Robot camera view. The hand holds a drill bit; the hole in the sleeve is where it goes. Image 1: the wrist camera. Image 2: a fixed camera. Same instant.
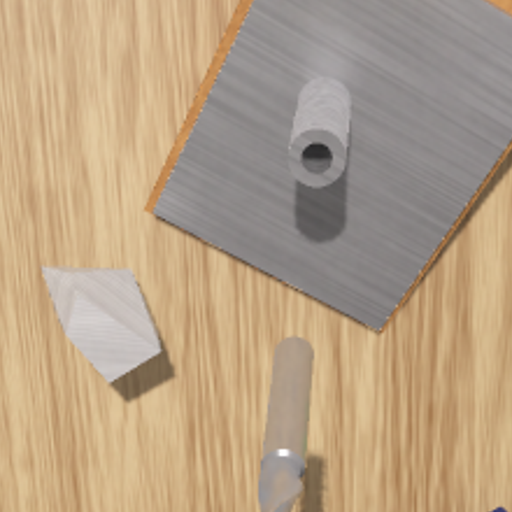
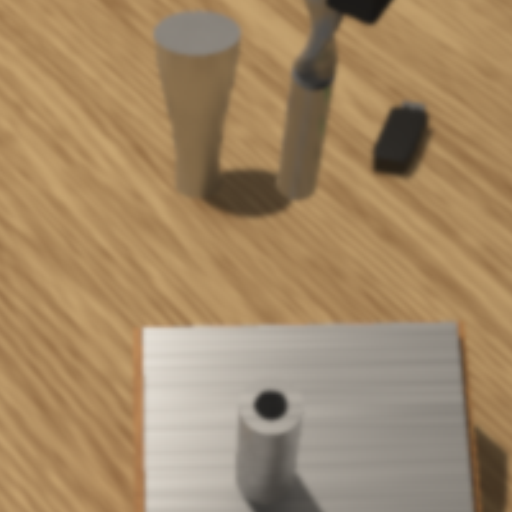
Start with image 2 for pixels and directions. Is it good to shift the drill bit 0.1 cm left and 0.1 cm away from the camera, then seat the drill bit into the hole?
Yes. It's already straight, so go ahead.
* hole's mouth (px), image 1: [316, 158]
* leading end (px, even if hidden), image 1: [294, 351]
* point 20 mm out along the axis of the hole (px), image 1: [312, 192]
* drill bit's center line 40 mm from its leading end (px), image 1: [280, 490]
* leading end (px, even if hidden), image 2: [296, 185]
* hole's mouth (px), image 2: [271, 405]
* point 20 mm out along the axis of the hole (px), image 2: [274, 362]
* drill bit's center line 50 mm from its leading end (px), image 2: [322, 10]
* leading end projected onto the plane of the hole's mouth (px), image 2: [276, 408]
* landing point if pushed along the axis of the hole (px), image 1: [319, 163]
